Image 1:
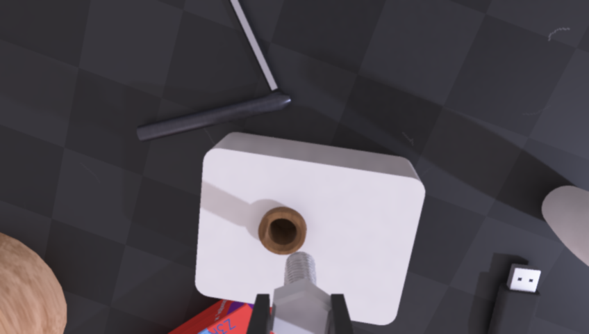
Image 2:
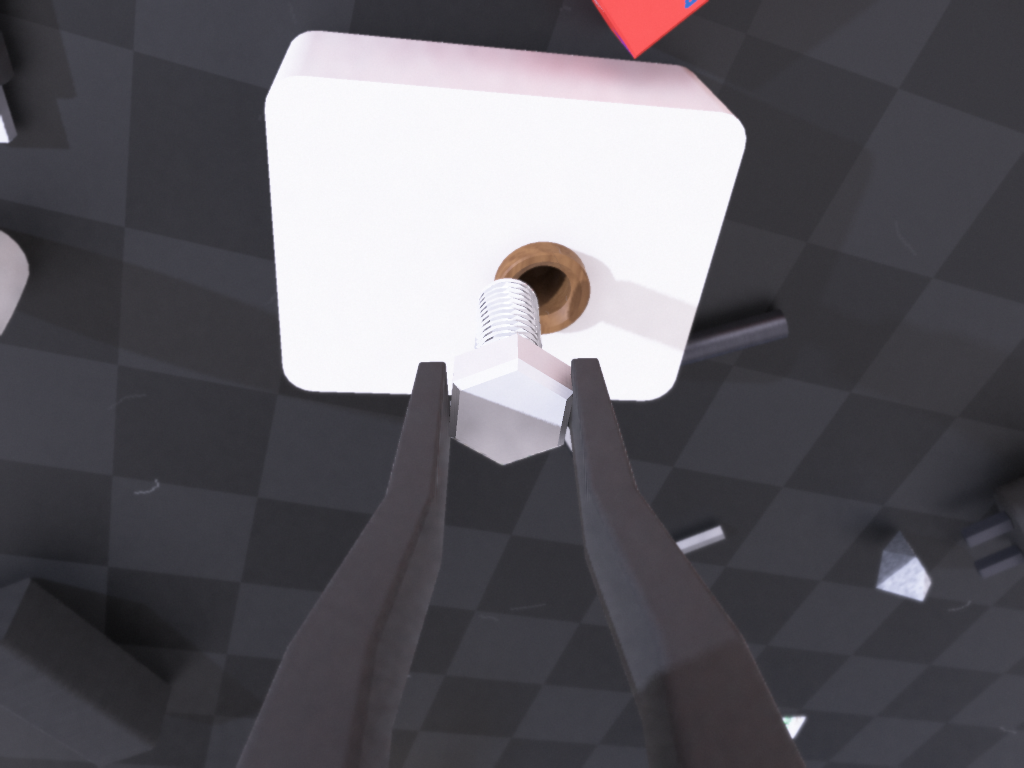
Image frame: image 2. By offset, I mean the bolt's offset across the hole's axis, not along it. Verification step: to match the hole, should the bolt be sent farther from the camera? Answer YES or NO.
YES

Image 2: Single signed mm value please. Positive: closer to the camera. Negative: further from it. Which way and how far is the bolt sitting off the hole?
8.0

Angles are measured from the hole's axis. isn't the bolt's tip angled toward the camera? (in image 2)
no

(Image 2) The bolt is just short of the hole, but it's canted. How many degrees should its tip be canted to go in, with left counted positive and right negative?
+5°

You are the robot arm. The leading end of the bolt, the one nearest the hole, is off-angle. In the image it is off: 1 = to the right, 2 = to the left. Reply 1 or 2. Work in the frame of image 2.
1

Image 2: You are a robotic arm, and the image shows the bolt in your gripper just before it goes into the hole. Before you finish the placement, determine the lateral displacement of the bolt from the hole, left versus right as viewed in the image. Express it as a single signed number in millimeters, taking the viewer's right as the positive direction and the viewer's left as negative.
-7.4 mm

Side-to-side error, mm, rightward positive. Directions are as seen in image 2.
-7.4 mm
